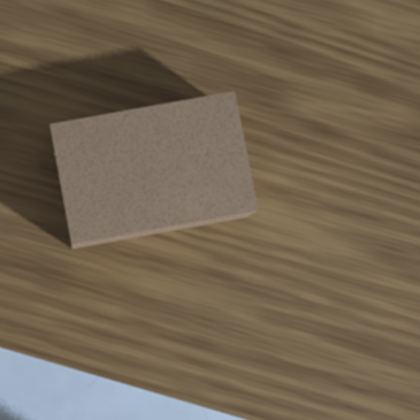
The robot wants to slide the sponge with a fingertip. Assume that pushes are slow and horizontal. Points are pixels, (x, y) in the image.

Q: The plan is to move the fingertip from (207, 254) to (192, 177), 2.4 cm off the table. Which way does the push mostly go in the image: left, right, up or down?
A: up

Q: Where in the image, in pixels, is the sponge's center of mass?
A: (150, 172)

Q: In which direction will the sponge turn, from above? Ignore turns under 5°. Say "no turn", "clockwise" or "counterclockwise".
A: counterclockwise
